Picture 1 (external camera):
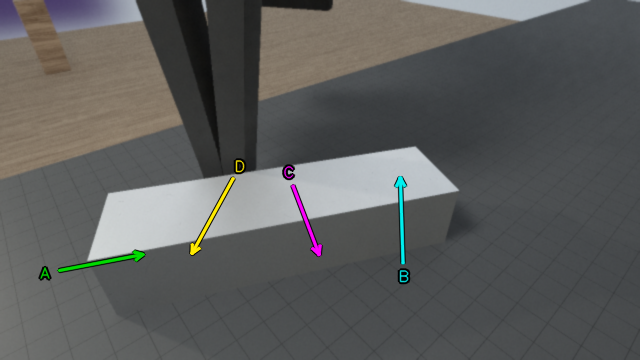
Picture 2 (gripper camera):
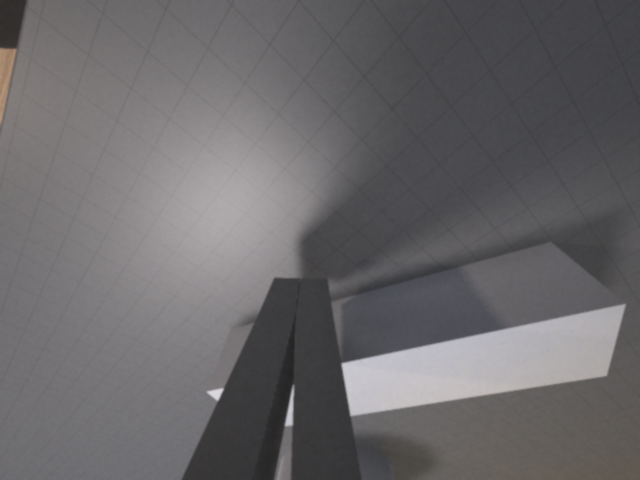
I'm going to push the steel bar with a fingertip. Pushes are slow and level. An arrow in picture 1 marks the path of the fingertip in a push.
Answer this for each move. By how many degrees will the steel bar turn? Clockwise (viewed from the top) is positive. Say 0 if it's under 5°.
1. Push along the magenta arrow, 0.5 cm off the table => 25
